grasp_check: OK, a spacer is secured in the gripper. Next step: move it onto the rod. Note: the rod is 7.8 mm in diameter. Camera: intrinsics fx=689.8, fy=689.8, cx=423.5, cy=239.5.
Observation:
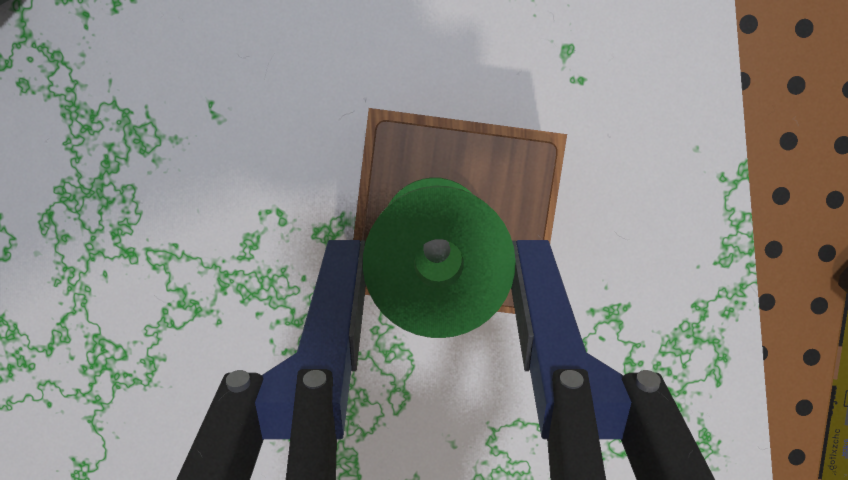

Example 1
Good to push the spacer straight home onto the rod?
Yes. It's lined up and straight, so guide it straight on.
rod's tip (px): x=436, y=249
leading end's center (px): x=438, y=258
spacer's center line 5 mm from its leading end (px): x=438, y=261
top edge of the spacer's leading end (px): x=438, y=185
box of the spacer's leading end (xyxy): [365, 185, 510, 328]
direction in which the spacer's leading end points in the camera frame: [0.00, -0.13, 0.99]

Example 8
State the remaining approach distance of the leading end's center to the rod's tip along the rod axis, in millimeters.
Can't tell exactly from nearly end-on: probably 14 to 35 mm. A side view would settle it.
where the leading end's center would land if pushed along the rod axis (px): x=436, y=247
